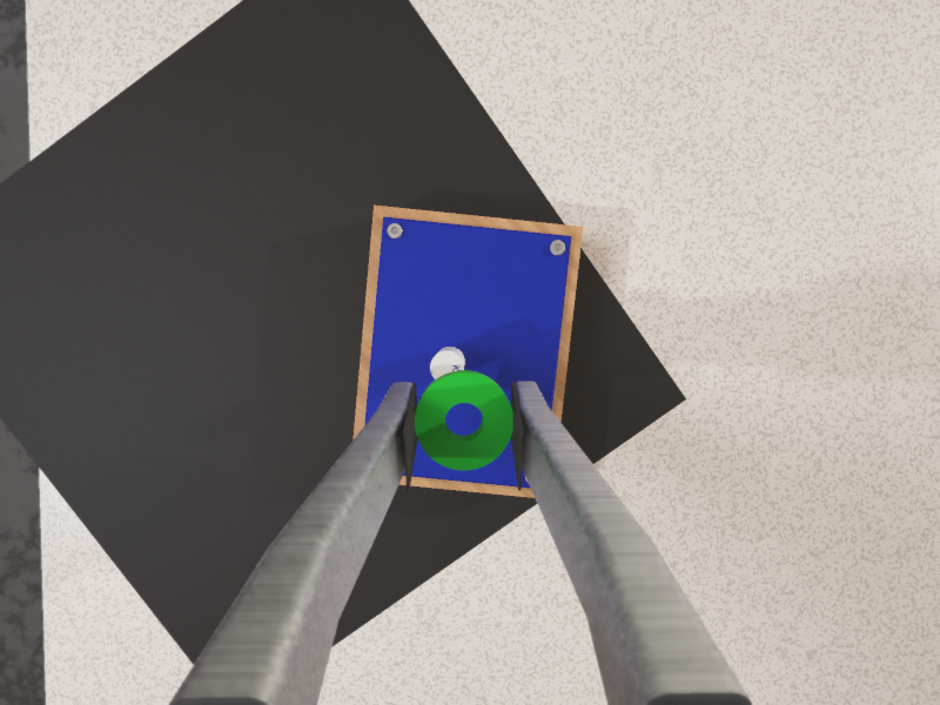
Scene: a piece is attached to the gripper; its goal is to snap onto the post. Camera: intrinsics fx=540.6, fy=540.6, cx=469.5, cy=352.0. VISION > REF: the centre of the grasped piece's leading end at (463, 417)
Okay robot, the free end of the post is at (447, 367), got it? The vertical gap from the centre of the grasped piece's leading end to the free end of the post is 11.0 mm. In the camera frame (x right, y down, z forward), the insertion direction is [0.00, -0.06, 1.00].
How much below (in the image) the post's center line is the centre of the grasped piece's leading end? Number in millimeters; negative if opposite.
15.9
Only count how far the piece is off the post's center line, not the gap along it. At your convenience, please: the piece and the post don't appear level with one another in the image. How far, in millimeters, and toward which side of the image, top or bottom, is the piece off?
Toward the bottom, 15.9 mm
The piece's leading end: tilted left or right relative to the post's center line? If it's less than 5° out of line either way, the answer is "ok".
ok
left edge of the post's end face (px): (430, 367)
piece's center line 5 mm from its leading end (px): (464, 420)
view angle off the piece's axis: 12°
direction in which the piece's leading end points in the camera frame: [-0.04, -0.08, 1.00]
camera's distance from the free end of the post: 19.4 cm
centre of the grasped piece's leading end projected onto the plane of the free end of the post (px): (463, 411)
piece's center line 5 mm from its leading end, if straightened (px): (463, 419)
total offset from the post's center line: 17.0 mm
